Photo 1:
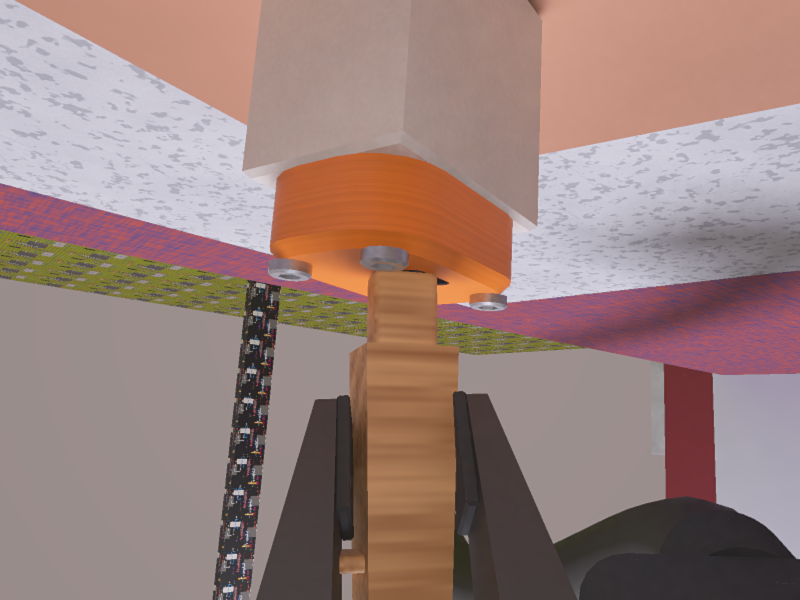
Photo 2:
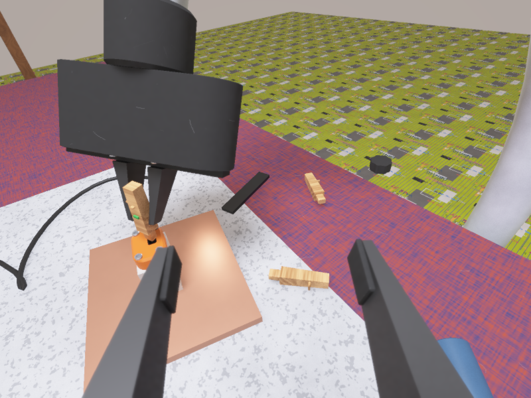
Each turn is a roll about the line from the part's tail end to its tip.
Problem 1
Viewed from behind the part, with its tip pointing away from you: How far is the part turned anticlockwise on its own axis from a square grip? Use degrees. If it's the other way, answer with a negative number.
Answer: -13
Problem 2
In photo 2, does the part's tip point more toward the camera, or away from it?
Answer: away
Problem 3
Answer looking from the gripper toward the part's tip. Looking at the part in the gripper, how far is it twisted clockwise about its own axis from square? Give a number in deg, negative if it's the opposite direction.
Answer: +13
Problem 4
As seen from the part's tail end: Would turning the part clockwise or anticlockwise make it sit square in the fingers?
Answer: anticlockwise
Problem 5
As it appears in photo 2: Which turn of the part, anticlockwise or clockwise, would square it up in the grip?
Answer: anticlockwise
